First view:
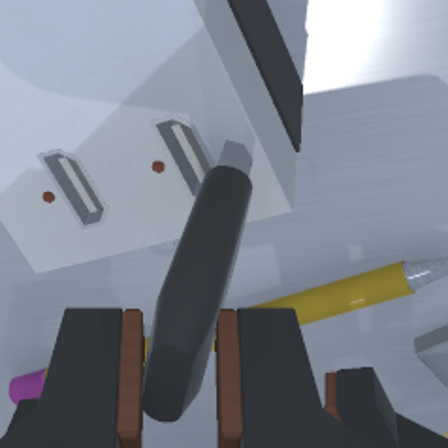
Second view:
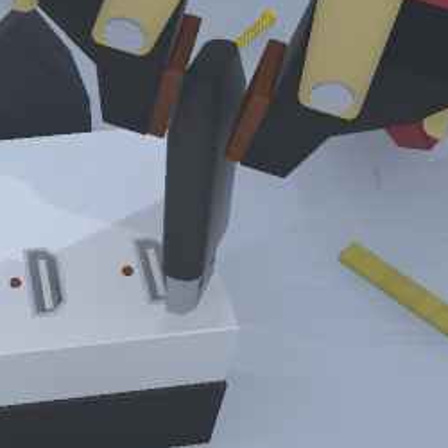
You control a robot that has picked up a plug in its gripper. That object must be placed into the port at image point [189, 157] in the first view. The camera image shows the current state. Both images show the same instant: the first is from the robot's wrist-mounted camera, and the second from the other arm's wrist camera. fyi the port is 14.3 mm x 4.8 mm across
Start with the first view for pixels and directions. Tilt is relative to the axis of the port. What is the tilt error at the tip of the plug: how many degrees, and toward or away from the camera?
3.2° away from the camera

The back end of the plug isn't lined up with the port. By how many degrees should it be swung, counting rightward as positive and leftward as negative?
+5.3°

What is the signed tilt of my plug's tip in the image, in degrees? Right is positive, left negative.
5.3°

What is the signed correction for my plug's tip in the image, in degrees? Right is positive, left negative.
-5.3°

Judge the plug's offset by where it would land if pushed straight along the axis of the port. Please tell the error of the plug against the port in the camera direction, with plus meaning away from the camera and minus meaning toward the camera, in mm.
+2.2 mm

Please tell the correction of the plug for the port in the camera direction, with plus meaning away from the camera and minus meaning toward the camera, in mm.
-2.2 mm

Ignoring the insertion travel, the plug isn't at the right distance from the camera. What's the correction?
Bring it closer to the camera.

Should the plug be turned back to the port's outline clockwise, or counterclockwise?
counterclockwise

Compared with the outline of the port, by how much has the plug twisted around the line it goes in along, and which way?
Clockwise, 32.4°.

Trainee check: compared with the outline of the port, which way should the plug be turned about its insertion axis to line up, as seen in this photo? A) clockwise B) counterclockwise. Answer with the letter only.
B

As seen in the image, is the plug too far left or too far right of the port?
Too far right

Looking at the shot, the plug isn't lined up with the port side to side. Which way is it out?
Right

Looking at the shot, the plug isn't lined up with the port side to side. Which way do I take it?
Left
